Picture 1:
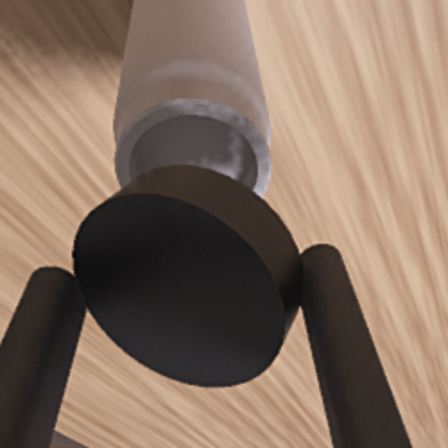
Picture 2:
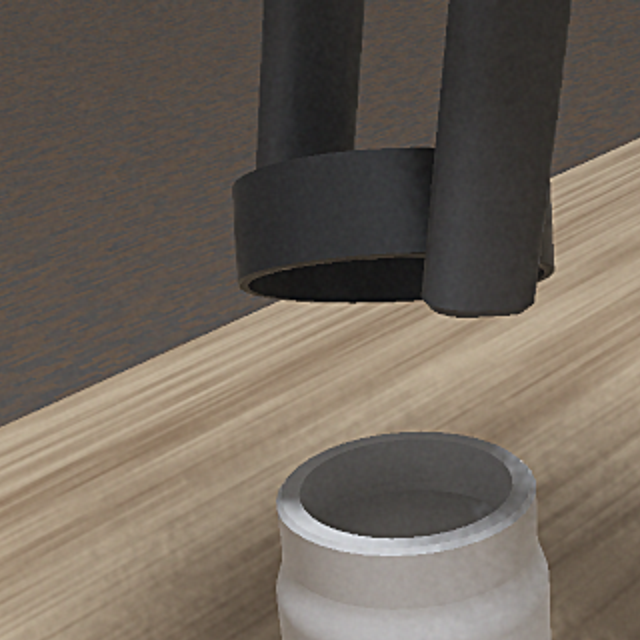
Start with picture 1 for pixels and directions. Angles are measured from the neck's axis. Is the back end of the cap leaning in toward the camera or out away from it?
toward
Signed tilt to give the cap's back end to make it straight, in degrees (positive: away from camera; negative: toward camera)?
+12.0°
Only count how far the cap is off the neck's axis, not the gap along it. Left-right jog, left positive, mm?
1.3 mm
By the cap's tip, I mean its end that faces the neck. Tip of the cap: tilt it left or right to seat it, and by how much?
Left by 25.8°
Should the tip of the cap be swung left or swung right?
It should be swung left.
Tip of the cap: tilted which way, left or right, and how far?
25.8° to the right
